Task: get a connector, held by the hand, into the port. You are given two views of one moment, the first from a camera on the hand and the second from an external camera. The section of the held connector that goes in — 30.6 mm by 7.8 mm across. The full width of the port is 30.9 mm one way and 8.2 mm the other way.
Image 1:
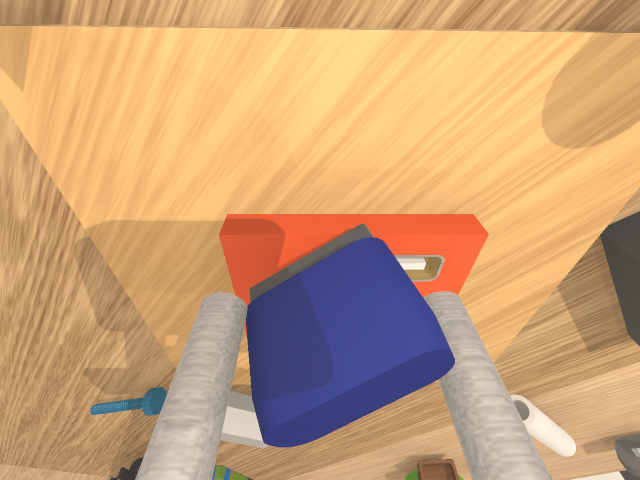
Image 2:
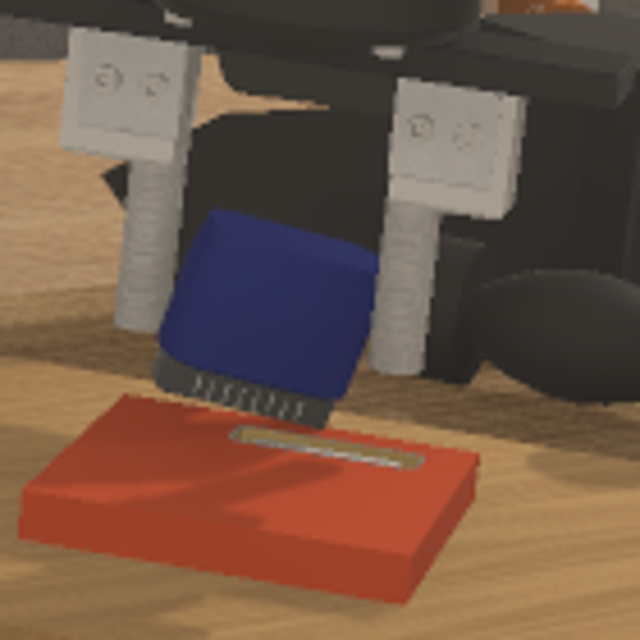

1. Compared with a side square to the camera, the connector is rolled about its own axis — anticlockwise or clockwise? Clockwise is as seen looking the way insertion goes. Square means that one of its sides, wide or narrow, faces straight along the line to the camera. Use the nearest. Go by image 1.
anticlockwise

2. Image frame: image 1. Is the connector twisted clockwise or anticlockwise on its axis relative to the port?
anticlockwise

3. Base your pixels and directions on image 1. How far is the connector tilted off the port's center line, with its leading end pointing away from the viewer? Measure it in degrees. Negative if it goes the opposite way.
-2

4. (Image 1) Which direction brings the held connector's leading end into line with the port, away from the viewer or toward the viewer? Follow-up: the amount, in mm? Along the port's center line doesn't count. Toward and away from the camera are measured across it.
8 mm away

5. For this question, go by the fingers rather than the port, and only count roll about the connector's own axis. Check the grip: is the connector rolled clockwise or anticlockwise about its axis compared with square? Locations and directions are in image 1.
anticlockwise

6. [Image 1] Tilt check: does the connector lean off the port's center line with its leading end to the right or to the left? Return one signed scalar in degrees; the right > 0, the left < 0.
-14

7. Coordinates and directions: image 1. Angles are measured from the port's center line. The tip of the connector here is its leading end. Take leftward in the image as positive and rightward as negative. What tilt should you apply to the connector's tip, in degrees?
-14°
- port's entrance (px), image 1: [378, 268]
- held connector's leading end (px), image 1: [311, 265]
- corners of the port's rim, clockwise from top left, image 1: [317, 257], [443, 256], [434, 279], [316, 280]
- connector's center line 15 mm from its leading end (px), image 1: [330, 320]
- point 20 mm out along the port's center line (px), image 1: [396, 342]
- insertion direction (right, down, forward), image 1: [-0.02, -0.63, 0.77]
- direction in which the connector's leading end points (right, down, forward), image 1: [-0.26, -0.61, 0.75]
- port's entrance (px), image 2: [326, 447]
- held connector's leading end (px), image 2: [237, 401]
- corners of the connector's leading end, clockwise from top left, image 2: [147, 371], [315, 412], [326, 432], [157, 390]
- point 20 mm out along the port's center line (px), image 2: [340, 331]
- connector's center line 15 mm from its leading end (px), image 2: [268, 321]
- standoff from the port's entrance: 4 mm
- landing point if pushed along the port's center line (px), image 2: [235, 423]
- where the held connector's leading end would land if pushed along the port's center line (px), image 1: [311, 254]

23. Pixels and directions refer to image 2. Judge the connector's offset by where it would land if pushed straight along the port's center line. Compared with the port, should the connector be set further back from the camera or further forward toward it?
Further forward

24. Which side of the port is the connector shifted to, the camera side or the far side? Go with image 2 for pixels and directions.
The far side, 8 mm.
